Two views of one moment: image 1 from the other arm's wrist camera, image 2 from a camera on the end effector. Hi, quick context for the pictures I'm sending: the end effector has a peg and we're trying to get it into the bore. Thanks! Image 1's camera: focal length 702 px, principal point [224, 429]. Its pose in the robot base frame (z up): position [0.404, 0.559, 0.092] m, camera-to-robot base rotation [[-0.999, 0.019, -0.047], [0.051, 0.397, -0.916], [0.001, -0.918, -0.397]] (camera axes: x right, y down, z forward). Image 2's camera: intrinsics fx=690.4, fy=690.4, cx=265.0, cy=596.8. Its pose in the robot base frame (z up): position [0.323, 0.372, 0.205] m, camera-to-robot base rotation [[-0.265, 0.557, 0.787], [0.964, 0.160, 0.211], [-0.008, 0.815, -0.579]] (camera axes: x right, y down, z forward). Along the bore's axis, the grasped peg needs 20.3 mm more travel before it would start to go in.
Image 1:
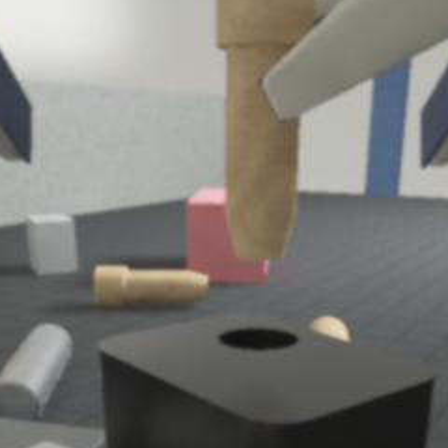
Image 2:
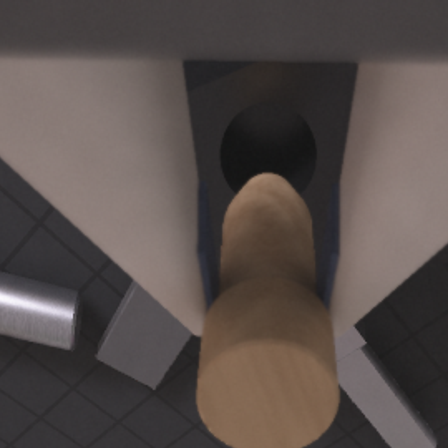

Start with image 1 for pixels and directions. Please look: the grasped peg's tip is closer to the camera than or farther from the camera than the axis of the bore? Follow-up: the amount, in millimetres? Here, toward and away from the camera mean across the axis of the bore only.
0 mm

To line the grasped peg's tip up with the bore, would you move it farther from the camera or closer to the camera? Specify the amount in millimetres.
0 mm

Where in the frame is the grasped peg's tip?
[259, 256]

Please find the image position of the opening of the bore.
[257, 338]

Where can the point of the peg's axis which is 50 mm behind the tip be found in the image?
[265, 16]

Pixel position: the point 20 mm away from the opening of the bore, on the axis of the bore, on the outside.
[259, 257]

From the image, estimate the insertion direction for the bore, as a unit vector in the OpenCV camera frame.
[0.00, 0.92, 0.40]

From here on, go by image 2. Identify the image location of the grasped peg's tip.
[267, 204]

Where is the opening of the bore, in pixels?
[268, 158]

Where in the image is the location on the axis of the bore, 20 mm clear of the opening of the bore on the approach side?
[267, 203]

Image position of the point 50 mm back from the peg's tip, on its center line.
[267, 361]

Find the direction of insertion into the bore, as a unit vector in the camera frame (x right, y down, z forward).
[0.01, -0.82, 0.58]

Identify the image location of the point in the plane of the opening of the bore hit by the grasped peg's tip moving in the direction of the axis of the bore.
[268, 158]

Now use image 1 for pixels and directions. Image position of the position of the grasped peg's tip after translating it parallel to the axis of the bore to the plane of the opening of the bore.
[257, 338]

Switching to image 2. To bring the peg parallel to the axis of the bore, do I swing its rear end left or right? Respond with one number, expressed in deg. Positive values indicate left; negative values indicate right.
0
